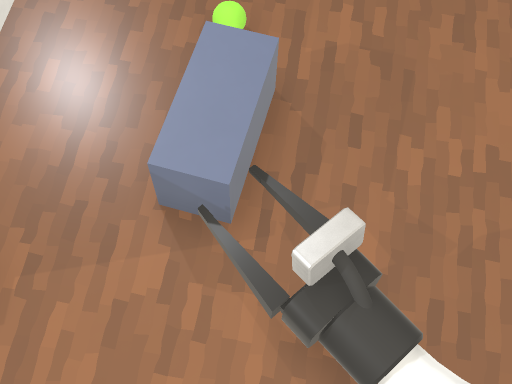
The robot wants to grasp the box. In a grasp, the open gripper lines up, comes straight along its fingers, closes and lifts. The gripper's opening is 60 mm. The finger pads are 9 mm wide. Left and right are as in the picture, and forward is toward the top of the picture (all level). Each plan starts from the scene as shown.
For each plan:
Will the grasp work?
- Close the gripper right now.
No
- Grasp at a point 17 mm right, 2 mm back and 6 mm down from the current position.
No
